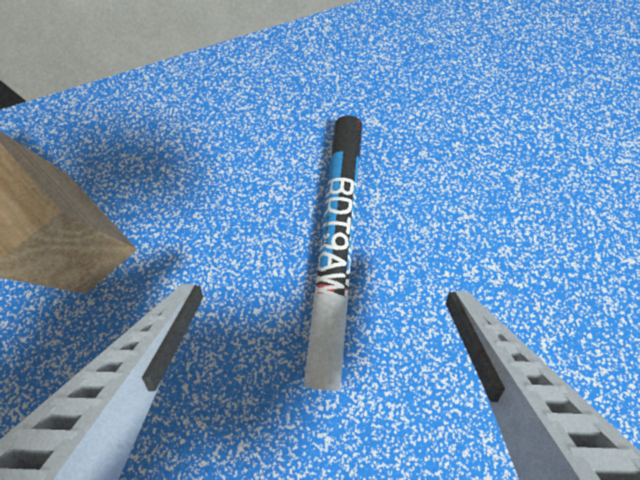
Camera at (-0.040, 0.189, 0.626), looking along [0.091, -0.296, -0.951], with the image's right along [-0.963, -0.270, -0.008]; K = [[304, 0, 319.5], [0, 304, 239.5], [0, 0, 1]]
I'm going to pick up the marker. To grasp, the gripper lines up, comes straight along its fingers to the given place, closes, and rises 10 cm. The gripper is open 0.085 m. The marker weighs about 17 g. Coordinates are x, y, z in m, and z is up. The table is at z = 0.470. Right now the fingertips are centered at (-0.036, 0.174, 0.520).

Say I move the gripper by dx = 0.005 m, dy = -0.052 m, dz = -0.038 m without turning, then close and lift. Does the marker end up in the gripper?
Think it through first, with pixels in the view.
Open fingertips: (258, 202) and (422, 205)
Their height above the table: 0.012 m
Way in: clear.
The fingers overlap it by 0.010 m from their tips.
Width at the pads: 0.015 m
Once gripped, the pads press on it about 15° from head-on.
Weight: about 17 g
Center of mass: (337, 238)
The pads can hold that.
Answer: Yes

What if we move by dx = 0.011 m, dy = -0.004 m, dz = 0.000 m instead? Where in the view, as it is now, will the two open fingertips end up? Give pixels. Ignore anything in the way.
(178, 271) and (416, 277)
